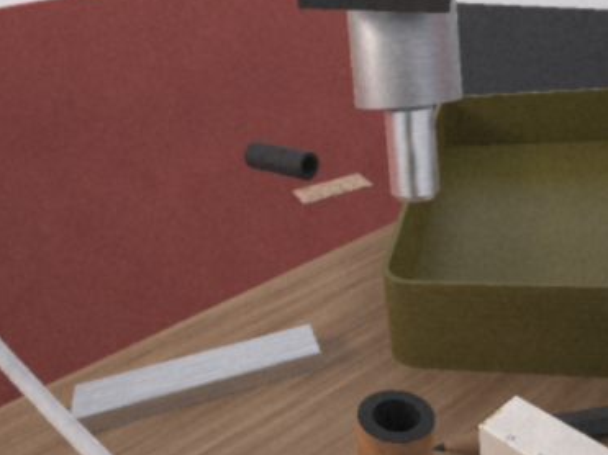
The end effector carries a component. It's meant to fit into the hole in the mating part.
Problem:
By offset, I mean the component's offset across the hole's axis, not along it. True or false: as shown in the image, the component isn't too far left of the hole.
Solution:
True
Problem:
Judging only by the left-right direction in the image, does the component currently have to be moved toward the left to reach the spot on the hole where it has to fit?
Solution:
Yes
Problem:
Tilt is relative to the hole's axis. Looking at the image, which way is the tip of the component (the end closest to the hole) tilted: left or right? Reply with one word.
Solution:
right
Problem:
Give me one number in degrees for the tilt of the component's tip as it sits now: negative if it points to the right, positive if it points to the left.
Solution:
-7°
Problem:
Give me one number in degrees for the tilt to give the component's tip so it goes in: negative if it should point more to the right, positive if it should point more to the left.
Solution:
+7°
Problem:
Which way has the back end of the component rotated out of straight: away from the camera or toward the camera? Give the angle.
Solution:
Away from the camera, 9°
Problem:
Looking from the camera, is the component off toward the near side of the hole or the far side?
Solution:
Far side
